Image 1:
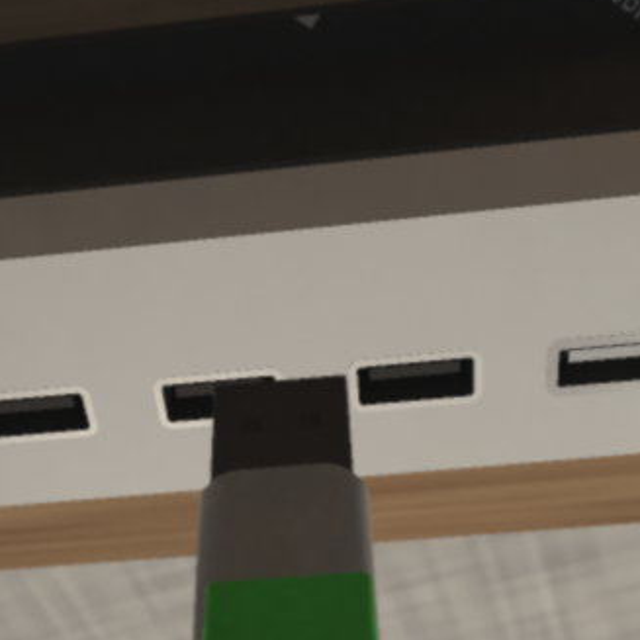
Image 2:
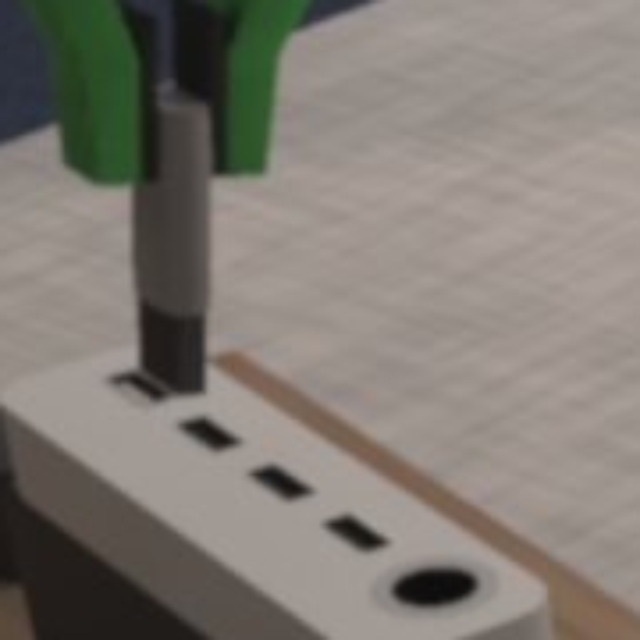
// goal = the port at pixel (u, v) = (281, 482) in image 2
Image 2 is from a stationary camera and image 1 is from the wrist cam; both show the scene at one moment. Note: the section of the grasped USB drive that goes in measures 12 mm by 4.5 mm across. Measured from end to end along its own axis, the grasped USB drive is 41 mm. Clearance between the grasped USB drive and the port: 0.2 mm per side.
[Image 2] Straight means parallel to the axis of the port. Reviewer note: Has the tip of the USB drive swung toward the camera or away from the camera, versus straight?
The tip has swung 4° toward the camera.
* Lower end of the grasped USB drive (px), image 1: (282, 396)
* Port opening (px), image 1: (220, 399)
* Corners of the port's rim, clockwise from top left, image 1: (160, 384), (275, 374), (280, 412), (168, 422)
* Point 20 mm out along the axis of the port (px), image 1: (210, 515)
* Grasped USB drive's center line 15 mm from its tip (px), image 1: (283, 522)
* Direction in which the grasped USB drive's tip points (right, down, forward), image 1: [0.00, -0.76, 0.65]
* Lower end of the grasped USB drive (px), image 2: (172, 382)
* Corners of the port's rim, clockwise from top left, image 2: (244, 473), (274, 463), (318, 492), (287, 502)
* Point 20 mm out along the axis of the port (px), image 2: (258, 355)
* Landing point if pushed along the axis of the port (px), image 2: (191, 484)
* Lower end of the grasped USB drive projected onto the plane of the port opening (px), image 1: (282, 309)

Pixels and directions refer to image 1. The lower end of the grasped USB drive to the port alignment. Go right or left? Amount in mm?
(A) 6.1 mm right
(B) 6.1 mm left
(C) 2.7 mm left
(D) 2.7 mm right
B

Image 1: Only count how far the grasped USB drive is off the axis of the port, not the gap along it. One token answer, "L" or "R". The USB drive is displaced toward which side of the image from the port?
R
